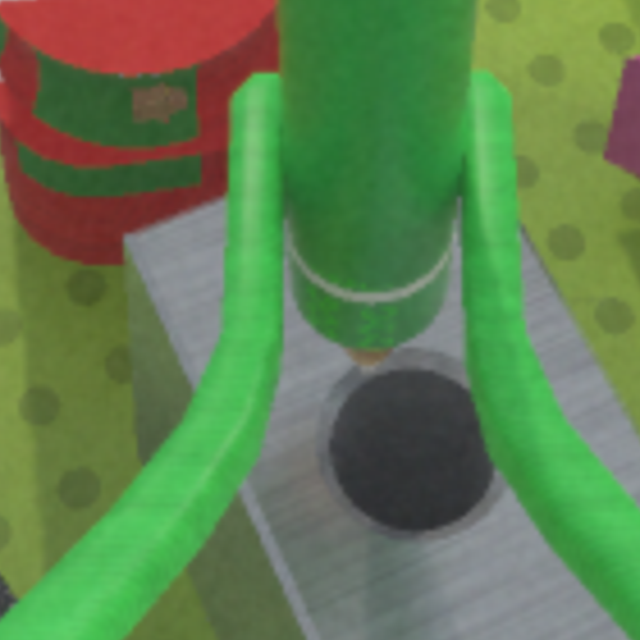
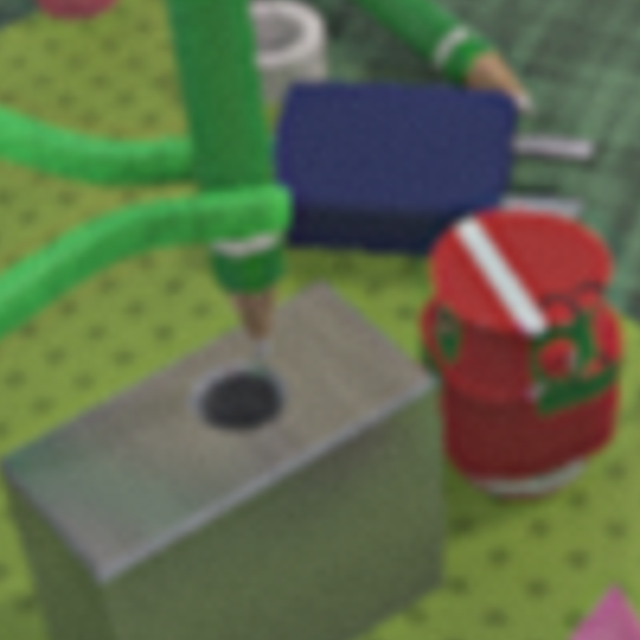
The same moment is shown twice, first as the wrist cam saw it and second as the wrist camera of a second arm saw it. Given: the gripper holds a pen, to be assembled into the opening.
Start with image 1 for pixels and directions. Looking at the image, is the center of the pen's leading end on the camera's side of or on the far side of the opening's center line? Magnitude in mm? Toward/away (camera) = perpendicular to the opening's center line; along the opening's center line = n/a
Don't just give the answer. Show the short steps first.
Image 1: bottom at (366, 366), opening at (414, 442)
Image 2: bottom at (262, 356), opening at (239, 396)
Let g be the gap along the axis, d the offset away from image 1's camera, and s the offset to the right in image 1
s ≈ -4.6 mm
In image 1 it looks 4.4 mm out along the axis: 0.36 g + 0.93 d + 0.04 s = 4.4
In image 2 it looks 5.3 mm out along the axis: 0.7 g - 0.11 d - 0.7 s = 5.3
Solving: g = 3.5 mm, d = 3.6 mm
=> Far side, 3.6 mm

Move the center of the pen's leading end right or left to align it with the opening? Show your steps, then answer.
Bottom at (366, 366), opening at (414, 442)
Gap along the axis ≈ 3.5 mm
Pushed straight in, it lands at (363, 384)
Its miss has a component of 61.4 px left
Scale that way ≈ 13.33 px/mm
Offset = 61.4 / 13.33 = 4.6 mm
=> Right

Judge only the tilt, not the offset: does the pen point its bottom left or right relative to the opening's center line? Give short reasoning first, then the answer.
Bottom at (366, 366)
50 mm back along its center line: (376, 18)
If it were straight, that would be at (426, 11)
The difference has a component of 47.3 px left
At about 18.2 px/mm, that's 47.3 / 18.2 = 2.6 mm
Its back end leans asin(2.6 / 50) = 3° that way, so its bottom points right
=> Right

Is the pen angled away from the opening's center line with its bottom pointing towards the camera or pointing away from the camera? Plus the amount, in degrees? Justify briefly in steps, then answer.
If it were straight, the pen would be seen about 23° from end-on
It's seen about 22° from end-on
Its back end leans 23 - 22 = 1° towards the camera, so its bottom points away from the camera
=> Away, 1°
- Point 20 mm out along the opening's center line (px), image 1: (440, 334)
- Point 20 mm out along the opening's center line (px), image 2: (224, 297)
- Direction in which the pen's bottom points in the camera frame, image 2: [0.08, 0.70, 0.71]
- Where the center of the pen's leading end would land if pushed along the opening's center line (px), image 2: (265, 373)

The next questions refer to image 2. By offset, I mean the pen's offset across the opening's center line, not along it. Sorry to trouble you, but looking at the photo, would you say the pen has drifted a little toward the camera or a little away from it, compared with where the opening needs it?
away

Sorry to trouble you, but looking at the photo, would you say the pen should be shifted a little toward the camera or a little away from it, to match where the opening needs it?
toward
